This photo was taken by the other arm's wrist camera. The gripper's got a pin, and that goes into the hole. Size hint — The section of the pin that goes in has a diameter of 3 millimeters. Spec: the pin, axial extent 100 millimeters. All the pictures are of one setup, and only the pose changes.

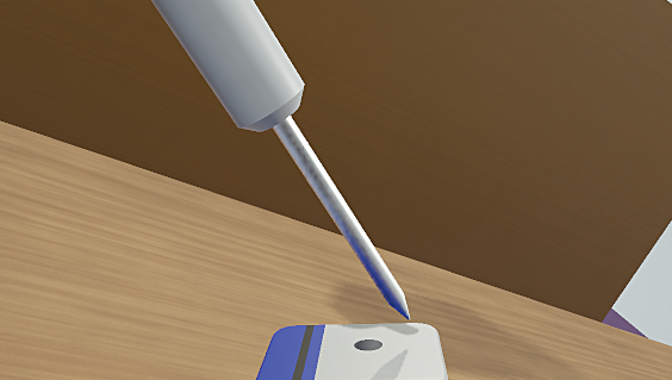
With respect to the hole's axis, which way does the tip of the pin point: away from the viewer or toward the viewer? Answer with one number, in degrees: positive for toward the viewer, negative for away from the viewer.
-13
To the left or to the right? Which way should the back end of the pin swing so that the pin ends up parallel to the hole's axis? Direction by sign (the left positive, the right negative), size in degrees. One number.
-28
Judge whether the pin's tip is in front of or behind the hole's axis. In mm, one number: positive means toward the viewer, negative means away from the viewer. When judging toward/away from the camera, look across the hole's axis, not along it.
-3.1
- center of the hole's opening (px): [368, 345]
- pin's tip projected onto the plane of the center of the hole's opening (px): [409, 336]

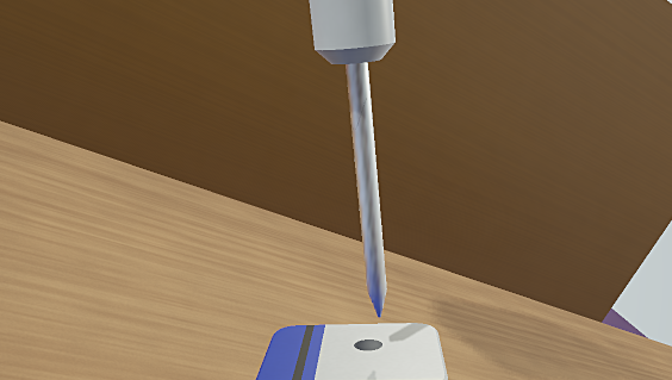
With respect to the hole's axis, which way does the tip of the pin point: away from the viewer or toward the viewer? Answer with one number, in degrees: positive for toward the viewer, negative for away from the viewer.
-4
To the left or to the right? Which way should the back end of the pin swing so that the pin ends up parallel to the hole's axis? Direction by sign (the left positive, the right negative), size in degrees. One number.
-3
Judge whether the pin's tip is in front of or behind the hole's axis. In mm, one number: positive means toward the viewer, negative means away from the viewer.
+1.0
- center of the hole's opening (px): [368, 345]
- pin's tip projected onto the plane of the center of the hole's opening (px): [380, 347]

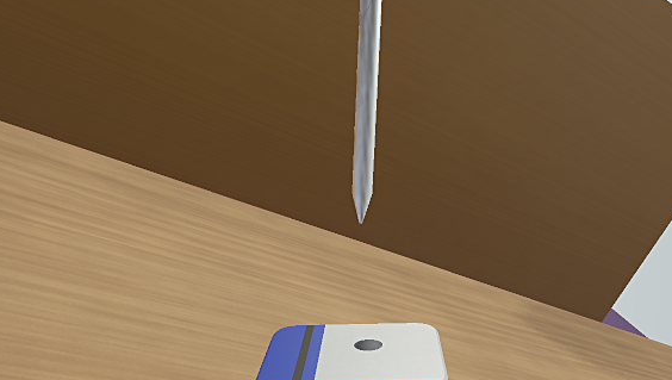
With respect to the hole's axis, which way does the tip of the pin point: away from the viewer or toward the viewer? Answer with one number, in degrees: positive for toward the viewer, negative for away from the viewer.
+2
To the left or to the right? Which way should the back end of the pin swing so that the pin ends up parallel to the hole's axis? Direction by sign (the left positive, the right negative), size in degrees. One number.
+4
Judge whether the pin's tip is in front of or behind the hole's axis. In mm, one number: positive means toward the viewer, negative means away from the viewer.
-1.3
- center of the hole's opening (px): [368, 345]
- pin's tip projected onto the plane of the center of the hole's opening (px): [364, 342]

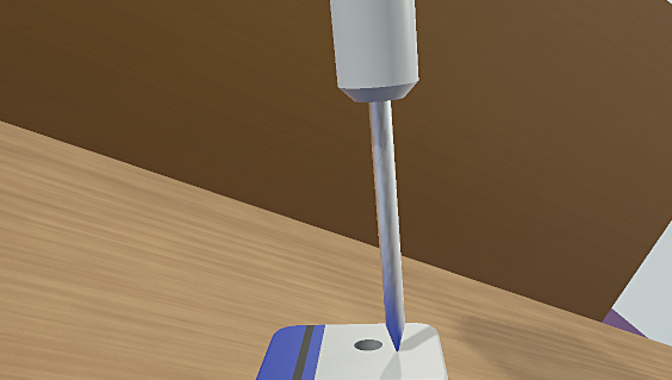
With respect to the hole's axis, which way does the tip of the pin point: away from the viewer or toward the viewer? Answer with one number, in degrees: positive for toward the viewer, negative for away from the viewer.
-4
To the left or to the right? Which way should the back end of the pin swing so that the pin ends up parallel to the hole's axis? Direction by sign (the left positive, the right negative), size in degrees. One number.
-3
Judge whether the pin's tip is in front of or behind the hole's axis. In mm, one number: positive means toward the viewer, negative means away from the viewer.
+2.8
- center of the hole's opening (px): [368, 345]
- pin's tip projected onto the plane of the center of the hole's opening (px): [397, 351]

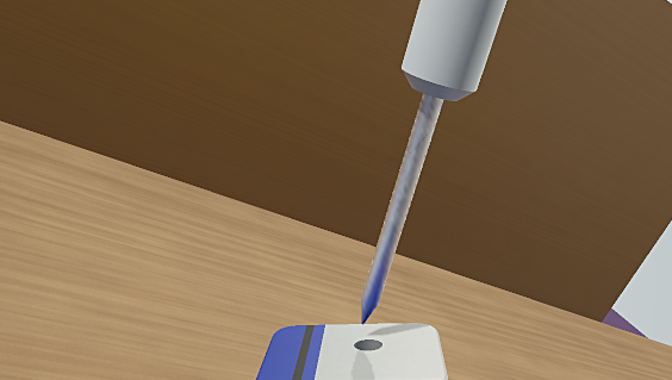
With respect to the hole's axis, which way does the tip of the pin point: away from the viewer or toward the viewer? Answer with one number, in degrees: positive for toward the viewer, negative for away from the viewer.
-8
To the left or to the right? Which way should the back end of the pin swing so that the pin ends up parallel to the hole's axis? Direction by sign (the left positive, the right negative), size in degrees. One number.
+17
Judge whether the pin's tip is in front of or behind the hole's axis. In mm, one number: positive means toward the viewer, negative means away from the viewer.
-3.1
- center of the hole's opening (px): [368, 345]
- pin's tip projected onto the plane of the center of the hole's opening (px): [363, 337]

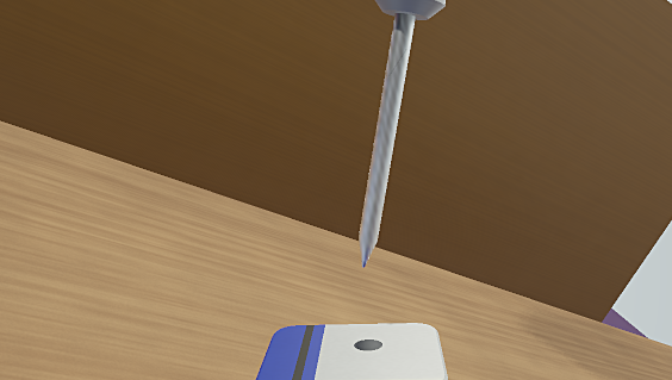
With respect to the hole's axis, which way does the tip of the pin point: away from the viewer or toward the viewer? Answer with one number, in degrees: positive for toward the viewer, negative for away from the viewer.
+4
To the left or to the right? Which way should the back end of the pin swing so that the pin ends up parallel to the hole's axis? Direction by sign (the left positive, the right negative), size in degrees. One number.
+11
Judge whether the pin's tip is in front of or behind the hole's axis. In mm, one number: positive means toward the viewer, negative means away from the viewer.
-3.3
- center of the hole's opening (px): [368, 345]
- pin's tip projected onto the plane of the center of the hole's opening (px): [365, 337]

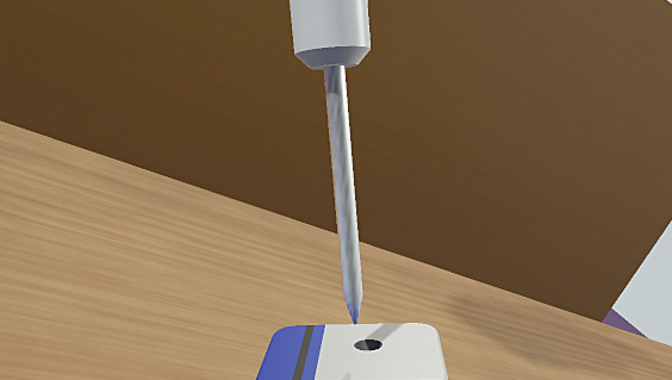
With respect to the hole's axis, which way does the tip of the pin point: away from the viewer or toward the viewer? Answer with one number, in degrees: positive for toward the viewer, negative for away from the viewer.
+6
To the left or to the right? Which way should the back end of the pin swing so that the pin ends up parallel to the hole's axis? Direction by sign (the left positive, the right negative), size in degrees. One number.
-3
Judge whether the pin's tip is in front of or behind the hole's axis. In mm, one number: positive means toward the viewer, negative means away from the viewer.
+2.4
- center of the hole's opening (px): [368, 345]
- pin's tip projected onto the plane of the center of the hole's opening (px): [356, 351]

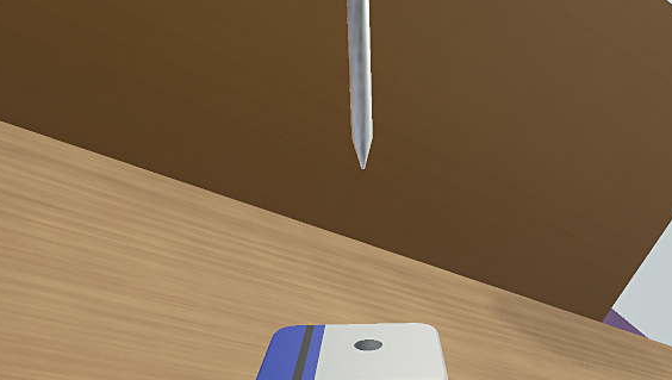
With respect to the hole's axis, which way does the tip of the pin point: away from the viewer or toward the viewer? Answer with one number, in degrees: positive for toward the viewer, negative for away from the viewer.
0
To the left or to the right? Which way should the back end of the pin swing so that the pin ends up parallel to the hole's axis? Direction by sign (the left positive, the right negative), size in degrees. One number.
0
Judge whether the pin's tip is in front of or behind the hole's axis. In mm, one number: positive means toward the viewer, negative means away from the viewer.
0.0
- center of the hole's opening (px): [368, 345]
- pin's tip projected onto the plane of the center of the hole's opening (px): [368, 345]
